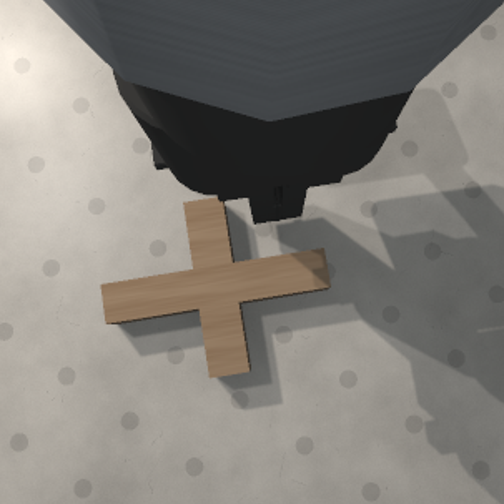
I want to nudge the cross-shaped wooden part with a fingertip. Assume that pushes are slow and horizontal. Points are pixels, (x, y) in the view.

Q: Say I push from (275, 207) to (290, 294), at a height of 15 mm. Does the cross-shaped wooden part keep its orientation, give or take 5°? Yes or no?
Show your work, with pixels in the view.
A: In the view, it goes mostly down.
The center of mass is at (217, 287).
The push's line passes right of the center of mass.
Pushing down, right of the center of mass, turns it clockwise.
Answer: No
